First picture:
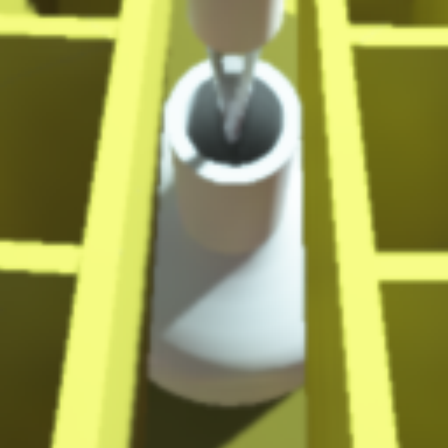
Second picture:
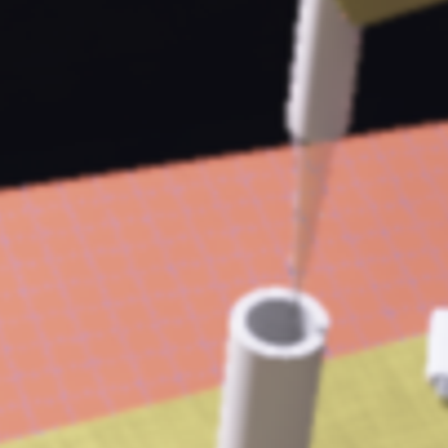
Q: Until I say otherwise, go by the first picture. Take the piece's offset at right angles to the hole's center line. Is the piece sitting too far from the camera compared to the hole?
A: No

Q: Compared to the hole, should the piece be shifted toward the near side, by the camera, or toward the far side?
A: Toward the far side, 3 mm.
